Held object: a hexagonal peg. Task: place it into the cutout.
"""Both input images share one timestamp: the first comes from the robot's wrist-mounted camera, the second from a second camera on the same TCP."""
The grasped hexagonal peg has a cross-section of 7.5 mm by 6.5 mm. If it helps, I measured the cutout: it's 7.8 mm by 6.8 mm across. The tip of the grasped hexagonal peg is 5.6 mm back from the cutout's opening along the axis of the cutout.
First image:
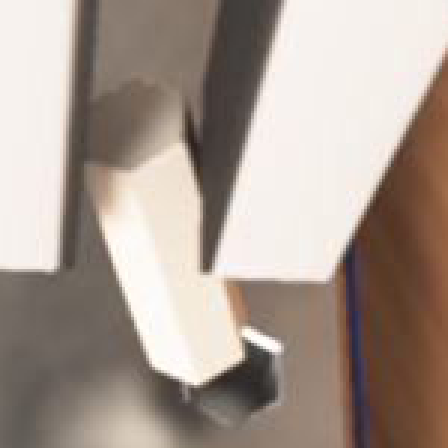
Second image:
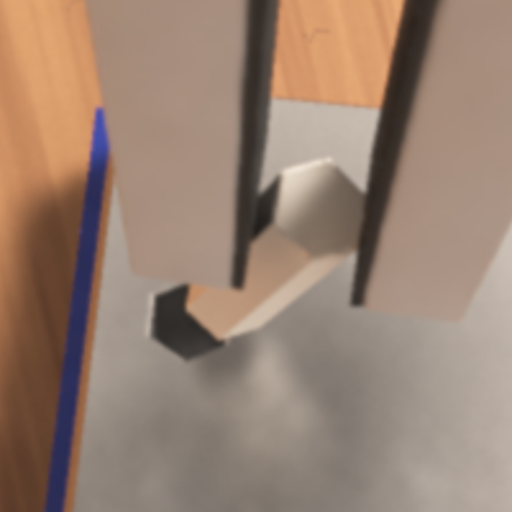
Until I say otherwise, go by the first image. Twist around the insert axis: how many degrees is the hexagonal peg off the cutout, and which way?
3°, clockwise
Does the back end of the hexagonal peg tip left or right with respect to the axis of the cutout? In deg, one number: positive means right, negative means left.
-17
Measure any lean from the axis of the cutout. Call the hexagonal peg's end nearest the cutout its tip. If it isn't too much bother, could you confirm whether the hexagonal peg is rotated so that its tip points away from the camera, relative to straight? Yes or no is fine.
No
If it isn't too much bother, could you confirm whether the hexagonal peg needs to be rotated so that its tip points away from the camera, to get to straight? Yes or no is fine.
Yes
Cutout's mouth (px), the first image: (233, 374)
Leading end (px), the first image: (199, 340)
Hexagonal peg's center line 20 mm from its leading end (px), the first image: (146, 173)
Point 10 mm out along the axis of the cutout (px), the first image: (251, 320)
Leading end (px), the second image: (226, 297)
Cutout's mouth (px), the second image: (189, 318)
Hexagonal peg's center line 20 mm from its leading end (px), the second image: (299, 229)
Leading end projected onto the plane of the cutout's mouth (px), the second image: (224, 325)
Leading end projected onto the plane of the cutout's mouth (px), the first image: (191, 370)
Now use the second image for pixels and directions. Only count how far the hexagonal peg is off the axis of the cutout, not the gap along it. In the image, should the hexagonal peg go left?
Yes
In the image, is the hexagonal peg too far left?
No
